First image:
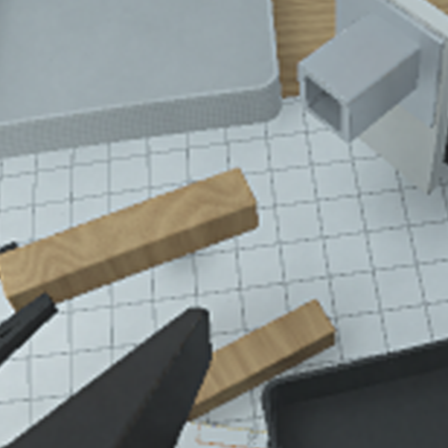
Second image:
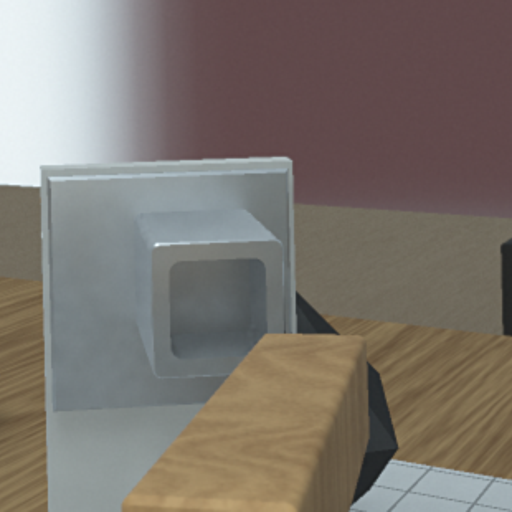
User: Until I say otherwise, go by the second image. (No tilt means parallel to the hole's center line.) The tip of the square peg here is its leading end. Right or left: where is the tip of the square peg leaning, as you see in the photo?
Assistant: right
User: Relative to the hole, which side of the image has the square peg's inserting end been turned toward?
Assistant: Right
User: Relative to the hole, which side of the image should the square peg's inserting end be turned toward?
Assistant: Left
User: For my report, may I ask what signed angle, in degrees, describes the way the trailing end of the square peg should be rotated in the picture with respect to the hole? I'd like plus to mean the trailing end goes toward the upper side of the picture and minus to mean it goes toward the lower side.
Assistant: -4.3°
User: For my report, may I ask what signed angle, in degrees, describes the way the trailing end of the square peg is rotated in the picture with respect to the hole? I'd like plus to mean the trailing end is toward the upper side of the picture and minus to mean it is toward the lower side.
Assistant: +4.3°
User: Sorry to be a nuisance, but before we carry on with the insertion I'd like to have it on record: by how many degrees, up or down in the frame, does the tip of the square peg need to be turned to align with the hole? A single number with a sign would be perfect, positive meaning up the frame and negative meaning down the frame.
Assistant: +4.3°
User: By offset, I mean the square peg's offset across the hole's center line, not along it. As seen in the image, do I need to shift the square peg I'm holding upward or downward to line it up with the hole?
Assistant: upward
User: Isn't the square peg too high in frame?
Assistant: No
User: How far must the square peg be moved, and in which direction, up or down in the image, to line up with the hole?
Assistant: 3 mm up
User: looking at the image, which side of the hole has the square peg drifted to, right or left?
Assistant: right
